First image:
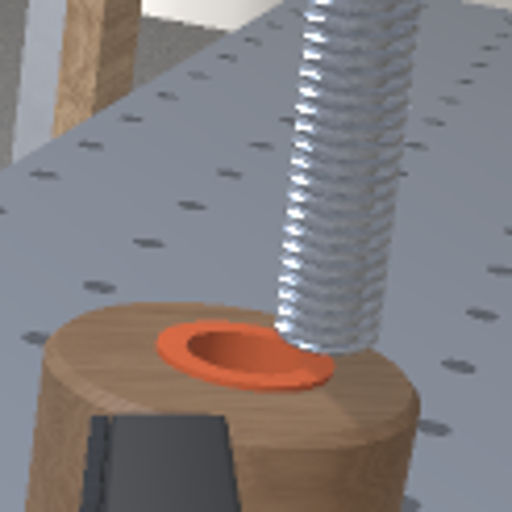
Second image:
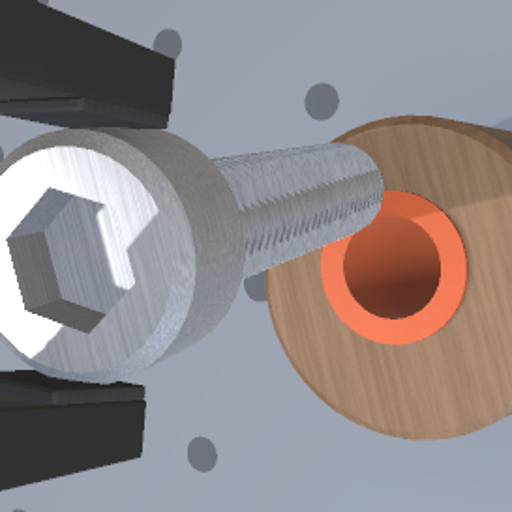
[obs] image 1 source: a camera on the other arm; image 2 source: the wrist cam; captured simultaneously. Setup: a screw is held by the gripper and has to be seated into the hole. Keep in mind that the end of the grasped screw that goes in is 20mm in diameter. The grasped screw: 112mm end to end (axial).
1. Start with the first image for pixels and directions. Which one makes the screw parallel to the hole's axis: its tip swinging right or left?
left
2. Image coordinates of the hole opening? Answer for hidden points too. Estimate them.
(245, 352)
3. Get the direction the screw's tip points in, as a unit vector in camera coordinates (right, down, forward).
[-0.06, 0.85, 0.53]
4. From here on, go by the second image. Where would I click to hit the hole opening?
(390, 267)
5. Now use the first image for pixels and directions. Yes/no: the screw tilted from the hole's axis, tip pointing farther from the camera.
yes
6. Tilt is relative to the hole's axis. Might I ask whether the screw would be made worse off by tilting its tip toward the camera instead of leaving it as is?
No
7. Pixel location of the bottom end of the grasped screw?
(327, 332)
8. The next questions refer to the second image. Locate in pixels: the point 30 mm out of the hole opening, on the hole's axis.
(327, 274)
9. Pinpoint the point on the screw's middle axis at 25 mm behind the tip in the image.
(302, 198)
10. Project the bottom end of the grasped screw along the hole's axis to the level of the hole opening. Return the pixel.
(343, 188)
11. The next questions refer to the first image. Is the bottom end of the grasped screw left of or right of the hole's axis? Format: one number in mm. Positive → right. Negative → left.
+13.9
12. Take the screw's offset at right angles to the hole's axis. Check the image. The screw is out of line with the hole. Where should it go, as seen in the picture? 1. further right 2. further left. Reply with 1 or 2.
2
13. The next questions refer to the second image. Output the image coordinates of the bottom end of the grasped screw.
(339, 188)
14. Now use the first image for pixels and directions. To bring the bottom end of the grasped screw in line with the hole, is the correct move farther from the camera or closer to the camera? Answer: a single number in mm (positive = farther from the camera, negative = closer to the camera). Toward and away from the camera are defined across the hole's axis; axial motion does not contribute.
-13.8
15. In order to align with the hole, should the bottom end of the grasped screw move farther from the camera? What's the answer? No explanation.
no
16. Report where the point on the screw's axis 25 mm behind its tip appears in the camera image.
(341, 205)
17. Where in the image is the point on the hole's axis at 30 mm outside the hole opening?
(272, 187)
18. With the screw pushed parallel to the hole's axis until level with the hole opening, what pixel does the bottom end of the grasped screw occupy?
(325, 340)
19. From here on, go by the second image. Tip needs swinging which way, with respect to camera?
Toward the camera.
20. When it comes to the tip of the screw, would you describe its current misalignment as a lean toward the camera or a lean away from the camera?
Away
